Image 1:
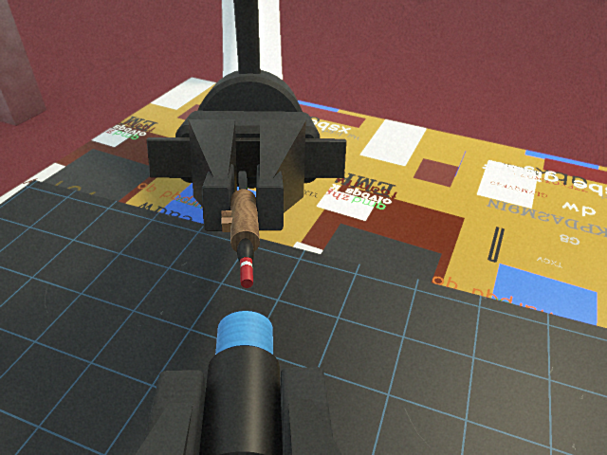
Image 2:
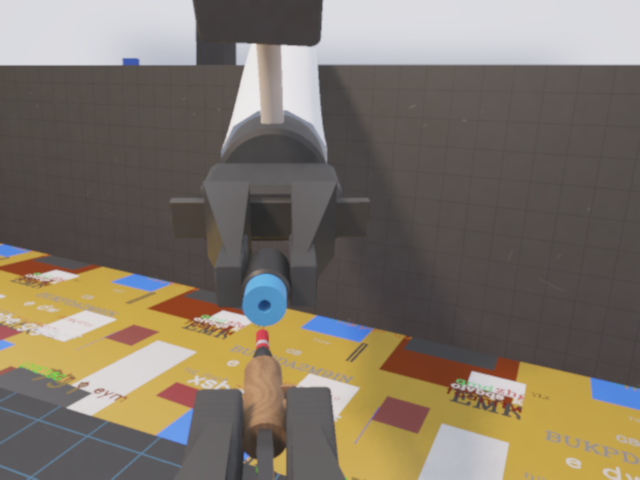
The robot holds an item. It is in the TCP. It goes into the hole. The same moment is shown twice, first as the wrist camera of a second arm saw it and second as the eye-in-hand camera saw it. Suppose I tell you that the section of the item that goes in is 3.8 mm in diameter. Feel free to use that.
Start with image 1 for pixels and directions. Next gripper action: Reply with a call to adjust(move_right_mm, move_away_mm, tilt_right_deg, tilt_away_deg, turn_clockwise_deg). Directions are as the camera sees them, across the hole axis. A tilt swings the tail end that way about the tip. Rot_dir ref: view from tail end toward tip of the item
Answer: adjust(-0.1, -1.0, 3, -2, 0)
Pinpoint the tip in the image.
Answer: (247, 283)
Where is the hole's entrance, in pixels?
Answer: (245, 329)
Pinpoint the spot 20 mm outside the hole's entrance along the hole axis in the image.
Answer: (247, 278)
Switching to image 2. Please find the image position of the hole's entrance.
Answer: (264, 306)
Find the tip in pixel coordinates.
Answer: (262, 334)
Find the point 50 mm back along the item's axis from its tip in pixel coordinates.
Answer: (265, 451)
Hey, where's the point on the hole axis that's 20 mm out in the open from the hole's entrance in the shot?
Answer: (262, 333)
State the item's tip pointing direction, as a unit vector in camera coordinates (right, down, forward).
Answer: [-0.11, -0.31, 0.94]
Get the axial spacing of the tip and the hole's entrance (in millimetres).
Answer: 18.8 mm
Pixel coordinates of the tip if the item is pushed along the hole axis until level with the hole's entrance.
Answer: (264, 309)
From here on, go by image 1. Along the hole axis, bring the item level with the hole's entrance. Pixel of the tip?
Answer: (245, 332)
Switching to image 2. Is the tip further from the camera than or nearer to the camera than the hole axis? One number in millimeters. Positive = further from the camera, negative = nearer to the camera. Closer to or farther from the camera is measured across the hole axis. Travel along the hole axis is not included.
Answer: 1.0
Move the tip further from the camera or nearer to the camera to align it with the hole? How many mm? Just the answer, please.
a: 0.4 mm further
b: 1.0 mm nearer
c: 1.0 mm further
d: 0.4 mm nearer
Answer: b
